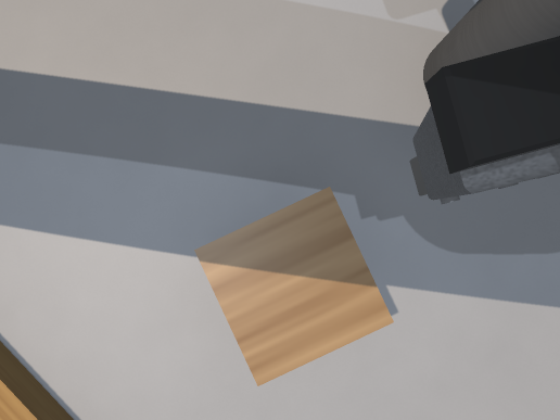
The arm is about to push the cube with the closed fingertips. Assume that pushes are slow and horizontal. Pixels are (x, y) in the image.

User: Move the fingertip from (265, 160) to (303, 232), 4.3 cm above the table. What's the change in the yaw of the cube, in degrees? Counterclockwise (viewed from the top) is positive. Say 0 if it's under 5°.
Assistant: -14
